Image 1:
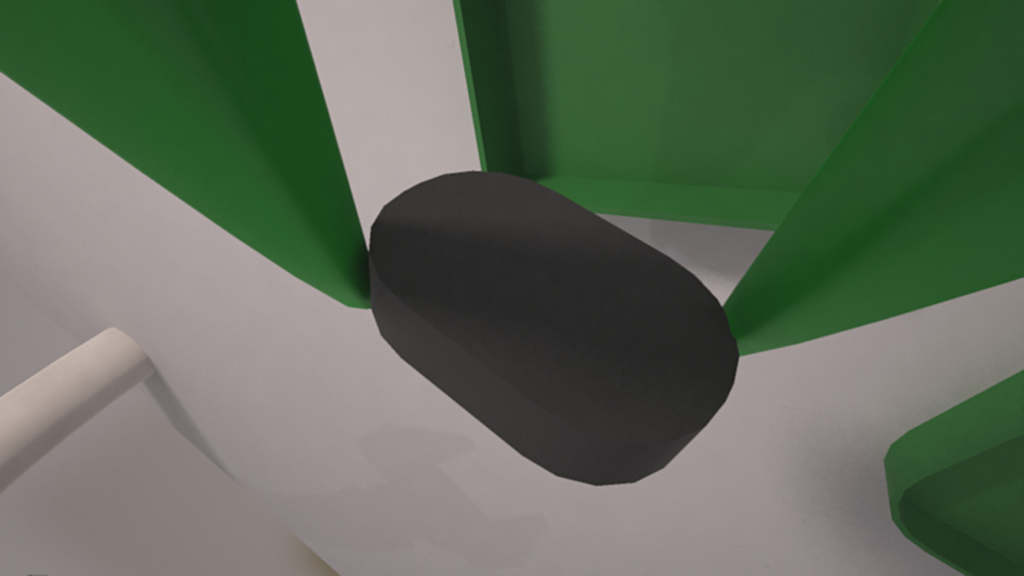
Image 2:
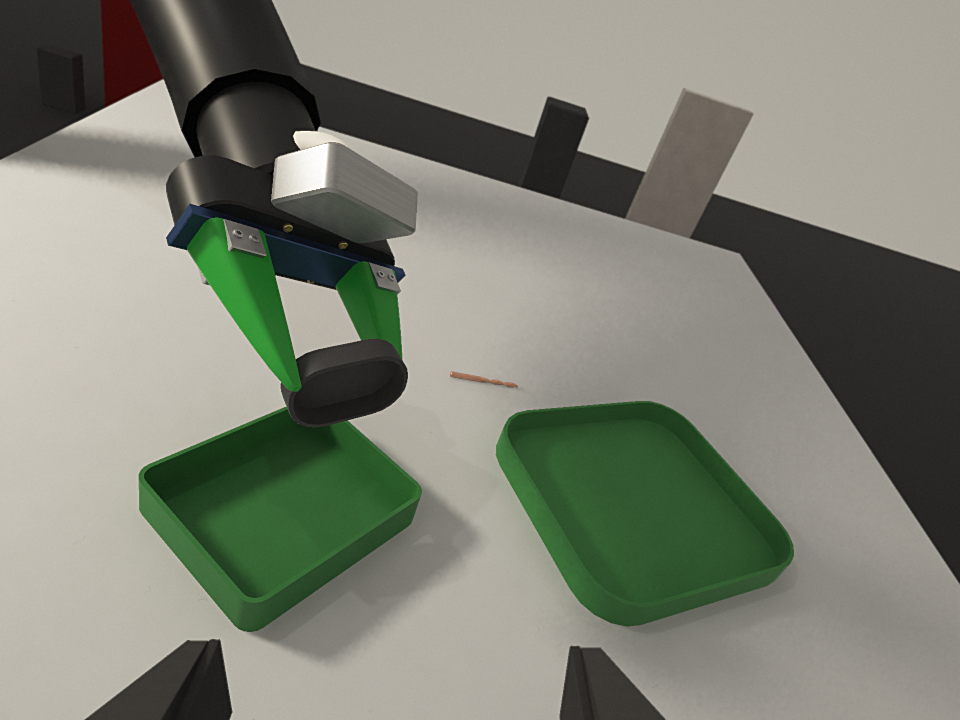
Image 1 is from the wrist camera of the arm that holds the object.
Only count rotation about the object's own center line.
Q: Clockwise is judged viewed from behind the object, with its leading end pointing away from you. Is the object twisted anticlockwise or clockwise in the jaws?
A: Clockwise

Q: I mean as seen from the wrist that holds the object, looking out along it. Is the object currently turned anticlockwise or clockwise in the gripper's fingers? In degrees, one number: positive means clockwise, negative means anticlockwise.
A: 30

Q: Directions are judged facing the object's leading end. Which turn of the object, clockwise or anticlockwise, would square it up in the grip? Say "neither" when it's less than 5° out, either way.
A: Clockwise
